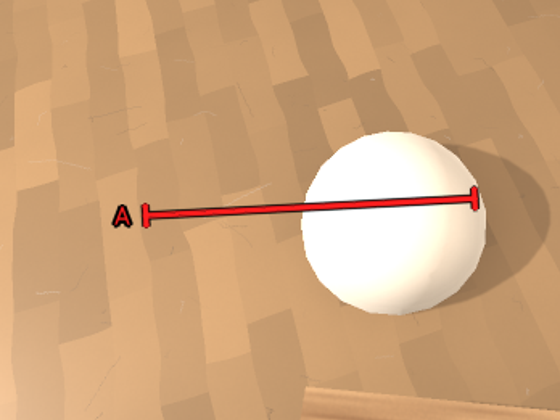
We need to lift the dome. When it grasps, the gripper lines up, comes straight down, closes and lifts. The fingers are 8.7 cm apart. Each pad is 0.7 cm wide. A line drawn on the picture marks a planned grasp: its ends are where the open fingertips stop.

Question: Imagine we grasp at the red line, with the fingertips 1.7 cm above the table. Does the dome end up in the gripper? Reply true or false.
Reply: false
